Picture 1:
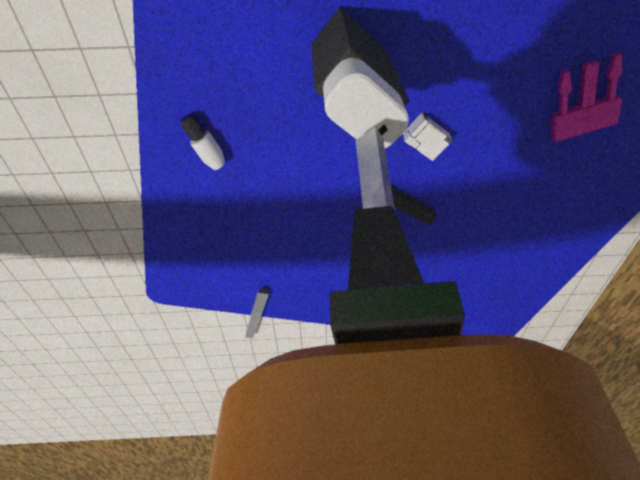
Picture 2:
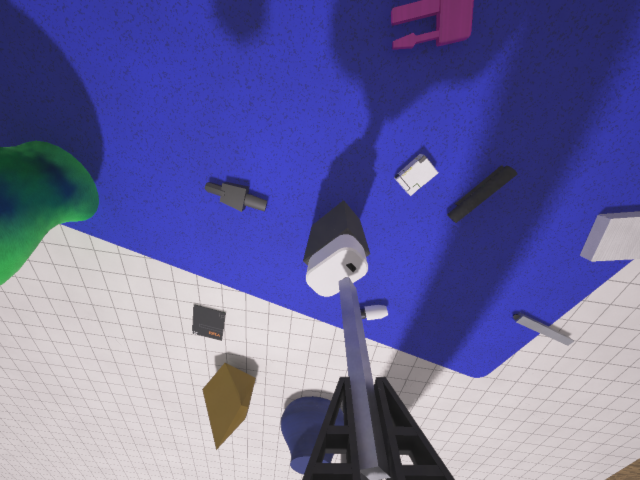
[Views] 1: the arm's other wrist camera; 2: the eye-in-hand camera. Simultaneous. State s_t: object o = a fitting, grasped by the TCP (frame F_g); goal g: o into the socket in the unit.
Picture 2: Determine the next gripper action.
Tilt the fitting's rear end 2.1 degrees left and 3.4 degrees towards the camera, pivoting on its tip. Twist it 11.4 degrees counterclockwise, as seen from its rear end. Shift the fitting 3 mm right and 5 mm towards the camera. Then push it straight in.
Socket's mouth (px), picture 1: (381, 131)
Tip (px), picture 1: (368, 131)
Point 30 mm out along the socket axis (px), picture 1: (393, 173)
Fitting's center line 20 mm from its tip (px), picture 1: (372, 161)
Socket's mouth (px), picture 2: (351, 267)
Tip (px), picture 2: (346, 278)
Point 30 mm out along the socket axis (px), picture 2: (356, 307)
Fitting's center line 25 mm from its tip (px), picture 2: (351, 315)
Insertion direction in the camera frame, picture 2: [0.06, -0.43, 0.90]
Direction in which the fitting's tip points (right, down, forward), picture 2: [0.01, -0.48, 0.88]
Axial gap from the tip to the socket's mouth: 3 mm
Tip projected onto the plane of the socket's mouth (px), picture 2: (346, 275)
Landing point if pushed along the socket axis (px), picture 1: (367, 128)
